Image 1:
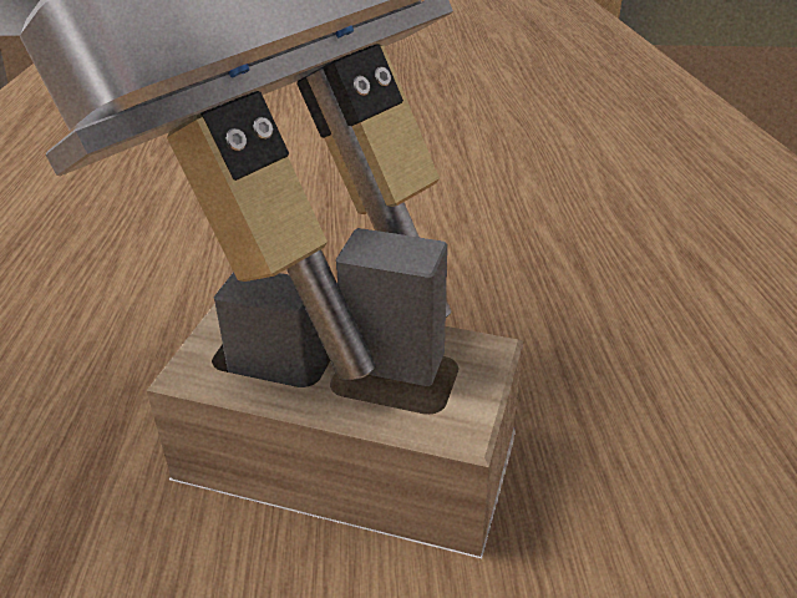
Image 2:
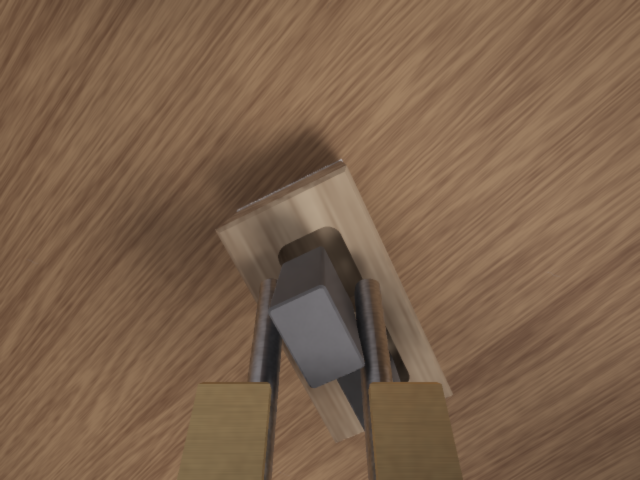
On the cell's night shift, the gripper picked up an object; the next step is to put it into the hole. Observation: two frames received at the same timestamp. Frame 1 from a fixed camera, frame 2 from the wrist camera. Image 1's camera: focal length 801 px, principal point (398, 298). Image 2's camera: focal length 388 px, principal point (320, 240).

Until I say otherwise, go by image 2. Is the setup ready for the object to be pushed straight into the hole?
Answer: Yes. It's lined up and straight, so push it straight in.
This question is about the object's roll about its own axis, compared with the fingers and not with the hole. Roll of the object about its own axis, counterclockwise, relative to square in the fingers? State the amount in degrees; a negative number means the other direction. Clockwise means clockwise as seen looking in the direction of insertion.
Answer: 26
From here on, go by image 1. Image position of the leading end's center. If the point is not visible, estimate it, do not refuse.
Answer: (394, 360)
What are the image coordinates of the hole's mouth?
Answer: (395, 376)
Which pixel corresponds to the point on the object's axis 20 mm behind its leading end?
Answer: (393, 306)
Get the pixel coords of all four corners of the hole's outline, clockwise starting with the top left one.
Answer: (353, 338), (462, 359), (441, 418), (324, 392)
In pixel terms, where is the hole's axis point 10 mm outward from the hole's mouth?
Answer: (394, 349)
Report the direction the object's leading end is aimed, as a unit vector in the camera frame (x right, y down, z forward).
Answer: [0.01, 0.79, 0.61]
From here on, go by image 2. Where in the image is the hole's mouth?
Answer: (324, 277)
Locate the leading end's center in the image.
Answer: (318, 286)
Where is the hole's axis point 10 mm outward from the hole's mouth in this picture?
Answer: (324, 287)
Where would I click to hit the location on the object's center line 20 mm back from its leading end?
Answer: (317, 309)
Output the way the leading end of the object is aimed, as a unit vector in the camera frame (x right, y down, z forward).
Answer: [0.00, -0.24, 0.97]
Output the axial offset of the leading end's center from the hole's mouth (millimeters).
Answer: 2.9
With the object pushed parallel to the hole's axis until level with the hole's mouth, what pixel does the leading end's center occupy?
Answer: (318, 283)
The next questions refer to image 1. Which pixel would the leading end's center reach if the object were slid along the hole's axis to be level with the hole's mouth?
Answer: (394, 368)
